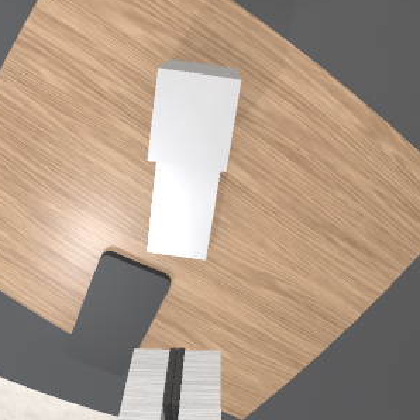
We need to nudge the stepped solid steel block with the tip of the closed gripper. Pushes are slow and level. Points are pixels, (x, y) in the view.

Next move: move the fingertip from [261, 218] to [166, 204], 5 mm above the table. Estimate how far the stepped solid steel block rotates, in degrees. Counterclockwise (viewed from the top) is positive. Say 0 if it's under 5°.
-31
